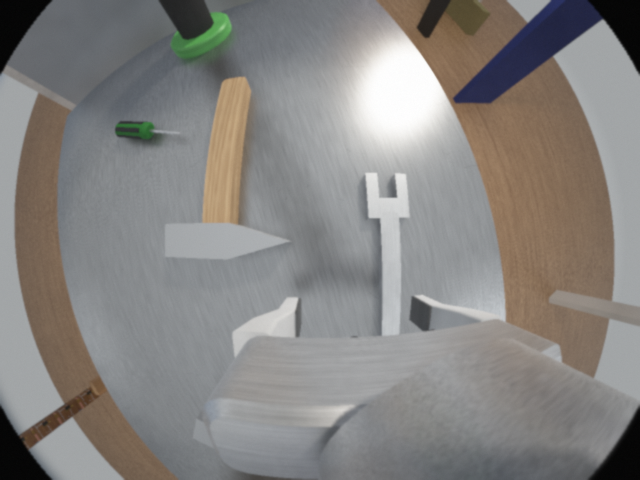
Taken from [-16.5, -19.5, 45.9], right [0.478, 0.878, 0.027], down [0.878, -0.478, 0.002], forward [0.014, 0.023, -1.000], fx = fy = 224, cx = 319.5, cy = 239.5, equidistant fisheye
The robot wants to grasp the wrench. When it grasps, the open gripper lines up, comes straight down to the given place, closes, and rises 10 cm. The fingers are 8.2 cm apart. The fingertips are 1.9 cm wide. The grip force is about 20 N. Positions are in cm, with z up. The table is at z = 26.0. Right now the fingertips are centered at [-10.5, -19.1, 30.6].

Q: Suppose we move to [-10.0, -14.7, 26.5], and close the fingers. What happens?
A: It's held firmly, and lifts cleanly.
